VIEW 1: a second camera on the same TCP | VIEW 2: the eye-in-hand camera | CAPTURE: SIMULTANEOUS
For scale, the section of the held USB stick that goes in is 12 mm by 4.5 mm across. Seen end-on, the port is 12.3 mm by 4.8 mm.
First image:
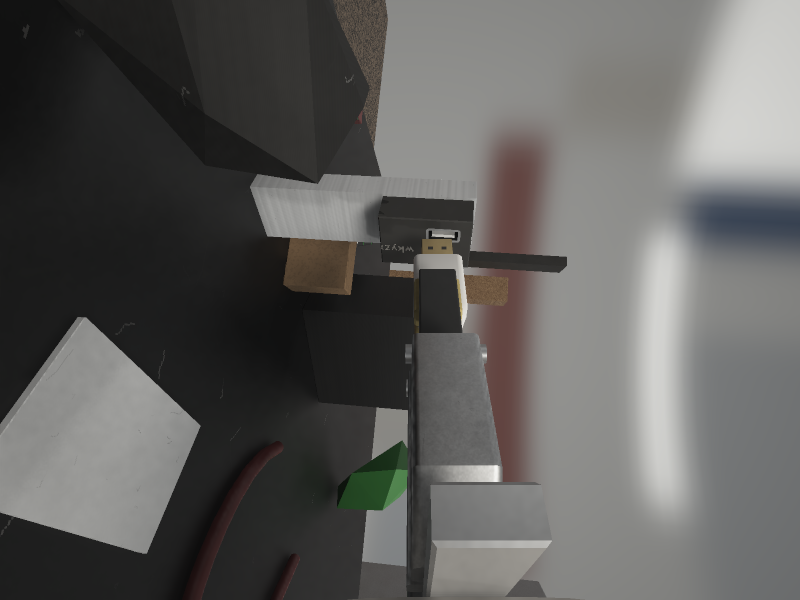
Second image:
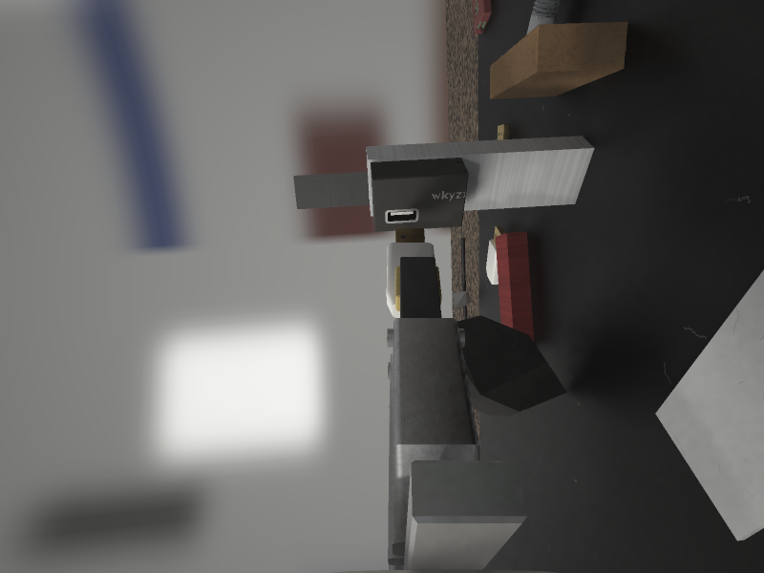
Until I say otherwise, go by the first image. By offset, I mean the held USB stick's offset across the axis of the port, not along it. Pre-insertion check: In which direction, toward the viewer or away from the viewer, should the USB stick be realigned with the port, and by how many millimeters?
Away from the viewer, 3 mm

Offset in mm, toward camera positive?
3 mm

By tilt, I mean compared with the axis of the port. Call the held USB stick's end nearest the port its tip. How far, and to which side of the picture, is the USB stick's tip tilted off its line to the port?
5° to the left

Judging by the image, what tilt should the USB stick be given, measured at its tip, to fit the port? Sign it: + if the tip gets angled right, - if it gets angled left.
5°

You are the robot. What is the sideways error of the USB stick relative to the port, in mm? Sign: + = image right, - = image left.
-2 mm

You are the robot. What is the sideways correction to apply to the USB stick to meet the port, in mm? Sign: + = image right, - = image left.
+2 mm

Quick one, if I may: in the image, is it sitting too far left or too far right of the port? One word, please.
left
